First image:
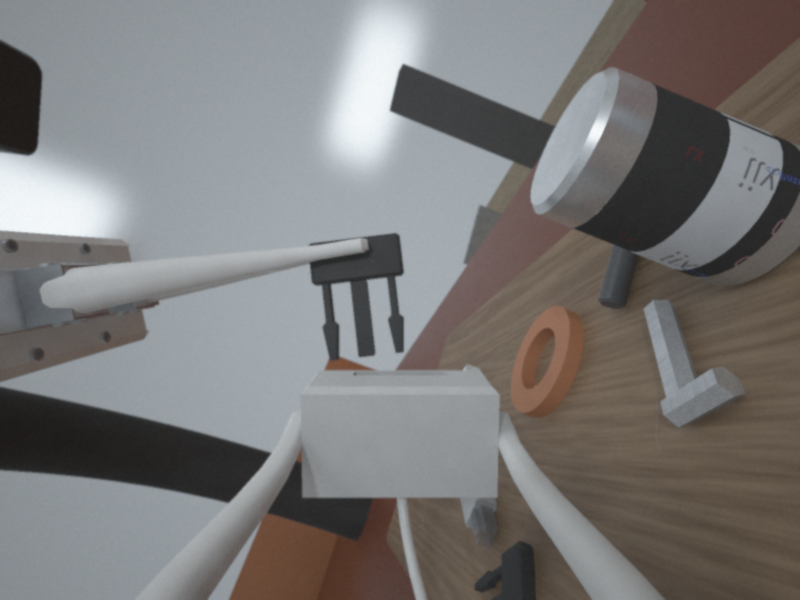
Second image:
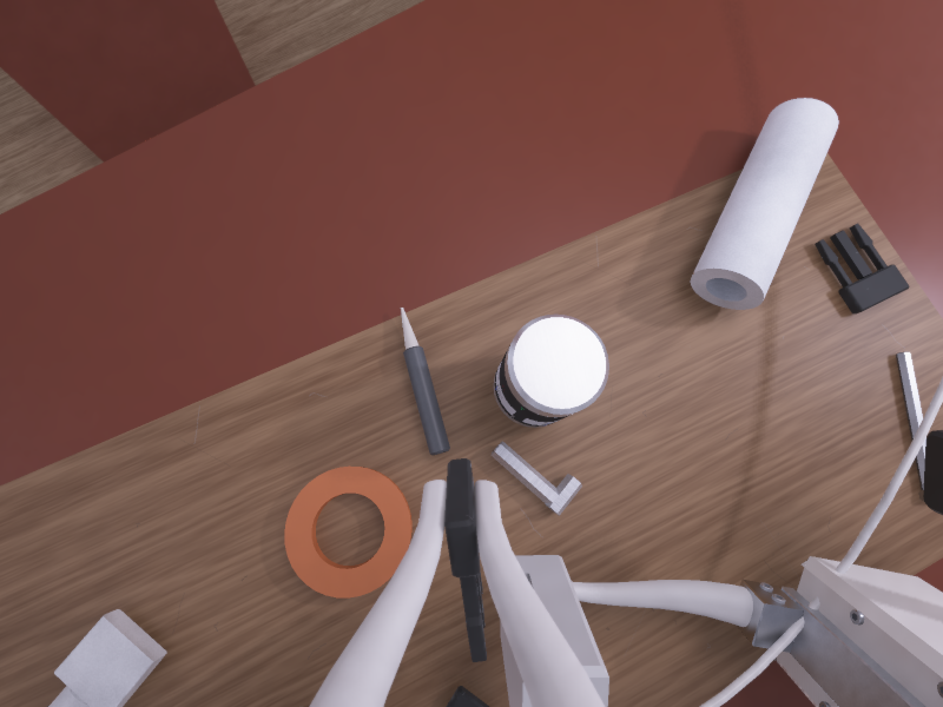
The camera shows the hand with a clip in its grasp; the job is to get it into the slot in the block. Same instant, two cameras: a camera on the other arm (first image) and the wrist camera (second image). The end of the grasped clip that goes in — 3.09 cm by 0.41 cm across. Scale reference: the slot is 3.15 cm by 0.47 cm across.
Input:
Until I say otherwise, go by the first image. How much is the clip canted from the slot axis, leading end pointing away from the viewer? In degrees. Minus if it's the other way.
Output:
-8

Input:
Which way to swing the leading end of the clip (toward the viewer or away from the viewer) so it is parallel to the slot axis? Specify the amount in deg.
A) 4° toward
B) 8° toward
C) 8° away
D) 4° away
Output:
C

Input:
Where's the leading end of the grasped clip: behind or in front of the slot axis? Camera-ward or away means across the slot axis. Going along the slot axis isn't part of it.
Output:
Behind

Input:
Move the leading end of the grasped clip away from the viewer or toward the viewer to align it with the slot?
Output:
Toward

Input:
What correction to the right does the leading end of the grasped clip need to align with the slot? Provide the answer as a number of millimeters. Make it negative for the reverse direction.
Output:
12

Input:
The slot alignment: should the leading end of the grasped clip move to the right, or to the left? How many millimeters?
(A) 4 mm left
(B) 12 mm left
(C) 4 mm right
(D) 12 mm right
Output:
D

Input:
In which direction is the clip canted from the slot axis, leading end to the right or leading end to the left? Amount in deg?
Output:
Right, 6°

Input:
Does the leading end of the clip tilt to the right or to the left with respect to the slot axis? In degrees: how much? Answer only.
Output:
Right, 6°

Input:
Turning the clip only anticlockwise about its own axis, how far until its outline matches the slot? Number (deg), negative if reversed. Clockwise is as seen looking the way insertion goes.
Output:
1

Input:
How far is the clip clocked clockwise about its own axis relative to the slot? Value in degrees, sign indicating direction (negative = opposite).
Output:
1
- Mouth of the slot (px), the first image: [400, 373]
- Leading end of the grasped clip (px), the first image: [367, 356]
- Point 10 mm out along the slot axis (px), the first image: [400, 344]
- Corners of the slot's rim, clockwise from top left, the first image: [354, 371], [446, 371], [448, 375], [352, 375]
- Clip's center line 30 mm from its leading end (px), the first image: [358, 277]
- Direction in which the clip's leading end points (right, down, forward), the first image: [0.12, 0.99, -0.05]
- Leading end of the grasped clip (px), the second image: [477, 621]
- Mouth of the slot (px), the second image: [529, 601]
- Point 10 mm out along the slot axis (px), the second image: [530, 571]
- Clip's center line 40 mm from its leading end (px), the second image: [460, 501]
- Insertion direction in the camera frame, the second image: [-0.01, 0.99, 0.13]
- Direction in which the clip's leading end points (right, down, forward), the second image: [0.12, 0.96, 0.25]
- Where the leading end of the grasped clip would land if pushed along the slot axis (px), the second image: [477, 628]
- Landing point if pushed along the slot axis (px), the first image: [367, 361]
